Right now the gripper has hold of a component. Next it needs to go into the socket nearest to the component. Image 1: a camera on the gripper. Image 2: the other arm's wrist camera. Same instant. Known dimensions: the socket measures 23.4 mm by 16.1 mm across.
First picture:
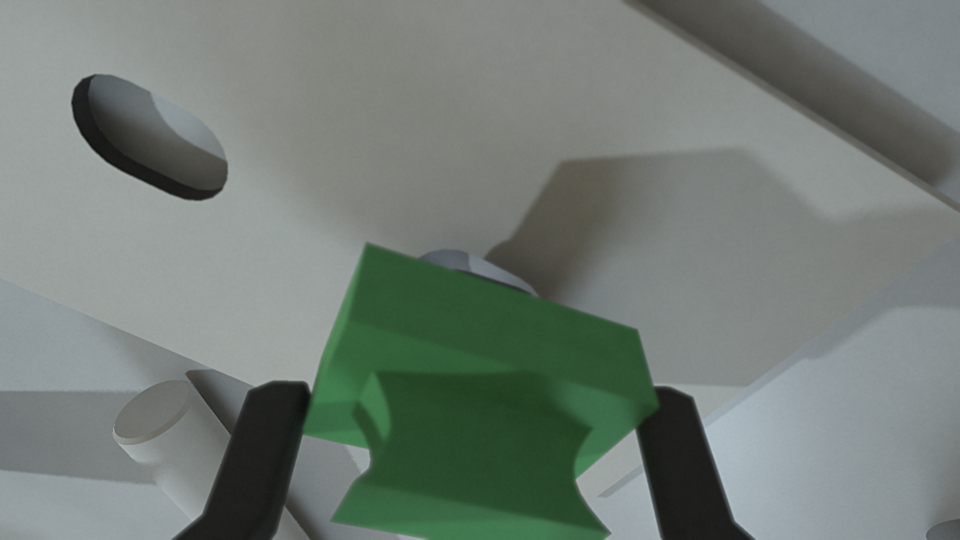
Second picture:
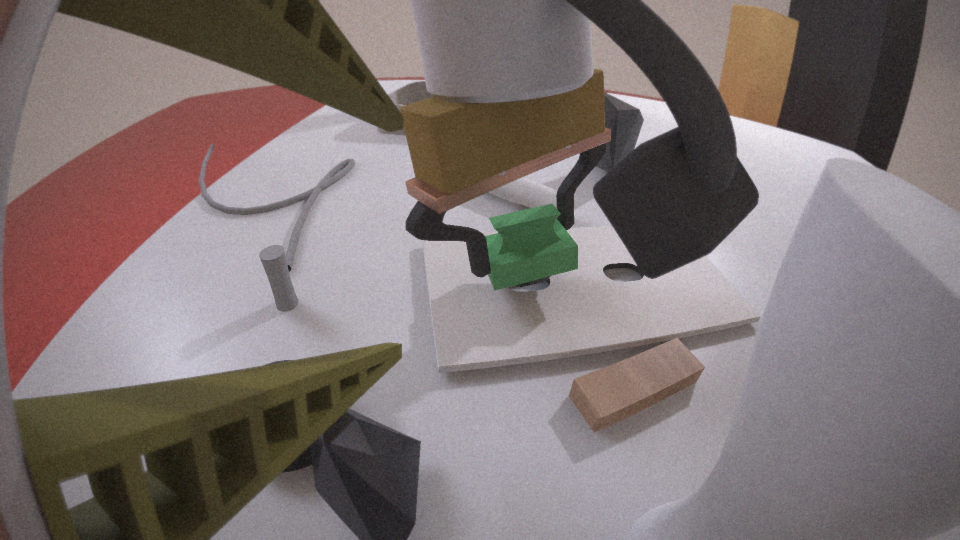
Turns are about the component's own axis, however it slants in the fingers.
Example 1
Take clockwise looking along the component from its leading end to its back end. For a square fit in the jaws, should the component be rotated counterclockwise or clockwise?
clockwise
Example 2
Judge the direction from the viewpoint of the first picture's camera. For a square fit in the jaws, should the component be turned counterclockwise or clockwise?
counterclockwise
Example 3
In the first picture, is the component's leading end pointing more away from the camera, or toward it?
away
